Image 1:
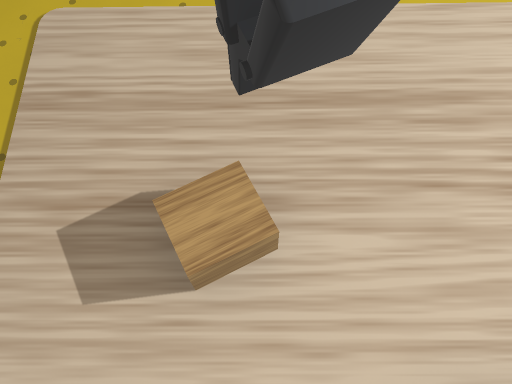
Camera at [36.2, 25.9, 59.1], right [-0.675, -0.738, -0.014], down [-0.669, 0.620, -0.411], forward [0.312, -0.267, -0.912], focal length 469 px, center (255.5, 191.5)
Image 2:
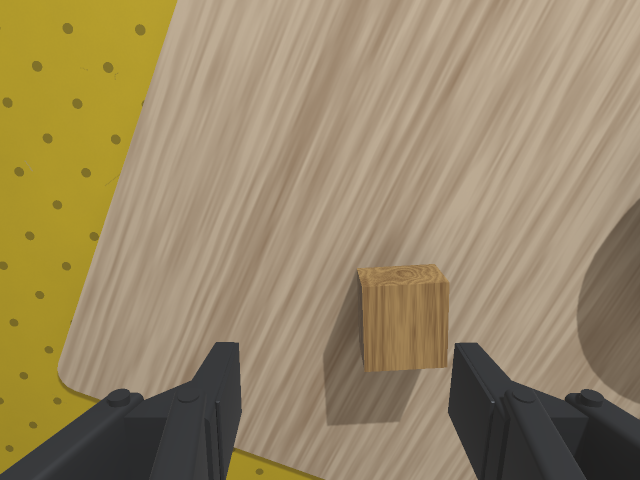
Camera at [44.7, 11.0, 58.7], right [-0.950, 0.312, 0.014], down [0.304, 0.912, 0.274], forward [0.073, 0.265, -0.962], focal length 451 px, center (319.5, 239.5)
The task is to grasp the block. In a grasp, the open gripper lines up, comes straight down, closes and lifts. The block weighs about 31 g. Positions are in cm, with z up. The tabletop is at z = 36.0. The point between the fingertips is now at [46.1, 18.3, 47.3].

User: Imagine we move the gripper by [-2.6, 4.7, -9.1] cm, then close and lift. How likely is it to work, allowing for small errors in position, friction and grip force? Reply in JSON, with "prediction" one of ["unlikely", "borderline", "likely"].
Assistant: {"prediction": "likely"}

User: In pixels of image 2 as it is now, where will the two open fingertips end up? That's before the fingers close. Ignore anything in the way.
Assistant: [350, 337] and [470, 337]

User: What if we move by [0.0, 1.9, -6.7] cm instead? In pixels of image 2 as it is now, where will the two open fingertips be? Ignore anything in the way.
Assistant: [280, 328] and [417, 328]

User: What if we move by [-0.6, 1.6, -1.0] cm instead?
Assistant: [282, 396] and [472, 396]

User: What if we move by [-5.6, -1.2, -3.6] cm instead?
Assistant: [395, 245] and [567, 246]

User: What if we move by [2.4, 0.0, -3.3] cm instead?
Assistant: [193, 344] and [361, 344]

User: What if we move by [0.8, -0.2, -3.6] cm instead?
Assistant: [234, 322] and [400, 323]

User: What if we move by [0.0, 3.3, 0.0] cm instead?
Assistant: [278, 466] and [475, 466]

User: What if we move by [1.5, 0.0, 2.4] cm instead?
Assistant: [165, 452] and [418, 452]
